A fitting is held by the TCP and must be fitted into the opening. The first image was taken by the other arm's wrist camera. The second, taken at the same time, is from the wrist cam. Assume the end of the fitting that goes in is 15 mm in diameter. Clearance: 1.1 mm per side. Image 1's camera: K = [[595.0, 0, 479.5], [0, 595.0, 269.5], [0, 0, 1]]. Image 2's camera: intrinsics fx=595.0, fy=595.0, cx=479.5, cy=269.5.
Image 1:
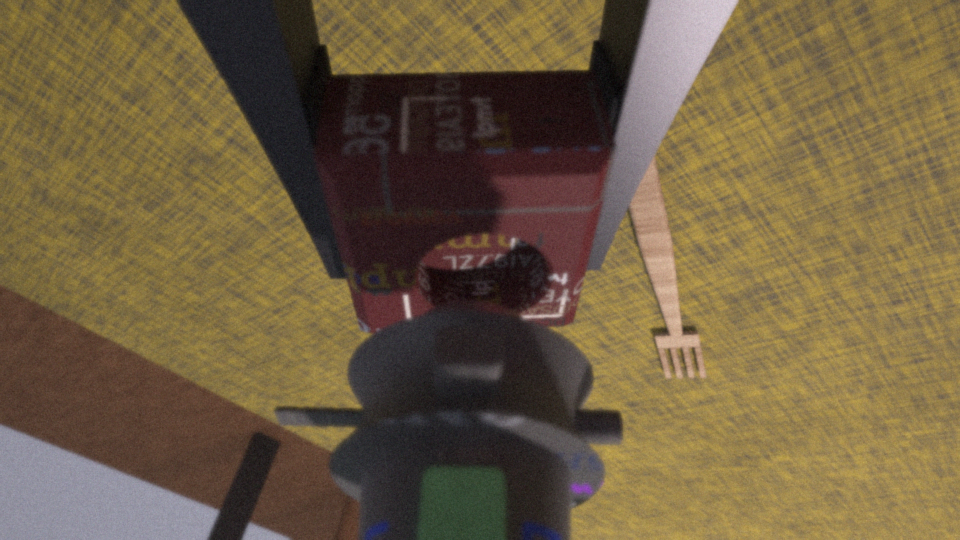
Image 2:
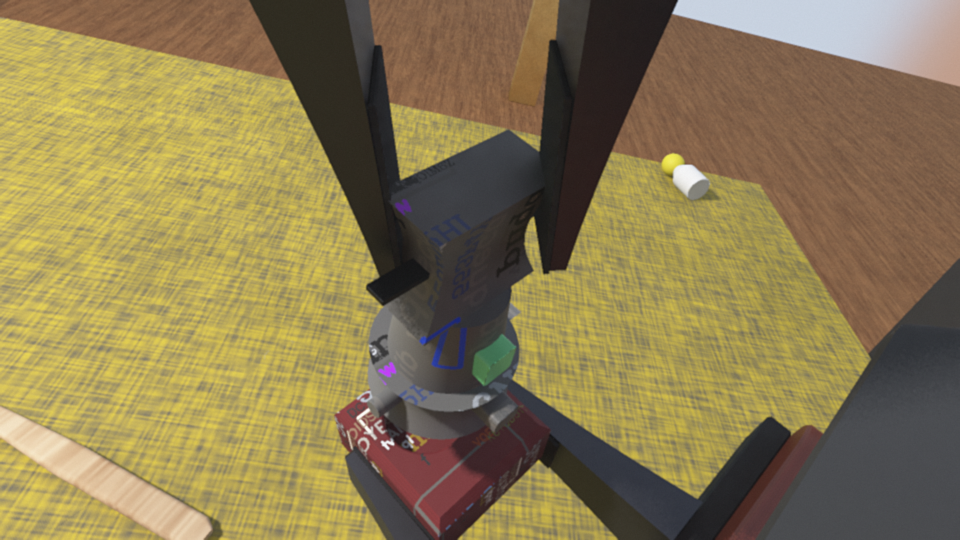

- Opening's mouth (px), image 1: [482, 281]
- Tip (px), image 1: [472, 339]
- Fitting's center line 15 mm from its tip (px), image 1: [467, 463]
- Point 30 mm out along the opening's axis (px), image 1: [500, 530]
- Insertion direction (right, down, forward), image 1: [-0.05, -0.78, 0.62]
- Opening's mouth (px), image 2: [425, 412]
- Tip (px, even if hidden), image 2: [436, 389]
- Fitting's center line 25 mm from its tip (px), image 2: [451, 313]
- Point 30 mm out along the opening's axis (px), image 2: [423, 329]
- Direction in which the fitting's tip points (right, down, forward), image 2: [-0.16, 0.65, 0.74]
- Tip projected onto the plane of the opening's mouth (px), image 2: [435, 411]
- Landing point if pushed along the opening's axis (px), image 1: [468, 276]

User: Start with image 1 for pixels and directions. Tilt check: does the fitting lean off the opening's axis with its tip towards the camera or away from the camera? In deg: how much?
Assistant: 4° away

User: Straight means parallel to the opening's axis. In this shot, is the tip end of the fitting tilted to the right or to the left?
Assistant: It's tilted to the right.

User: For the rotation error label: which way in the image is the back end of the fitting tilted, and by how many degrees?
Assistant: Left, 4°

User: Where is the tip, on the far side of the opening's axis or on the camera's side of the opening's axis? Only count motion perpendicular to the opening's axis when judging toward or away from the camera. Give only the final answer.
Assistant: Camera's side
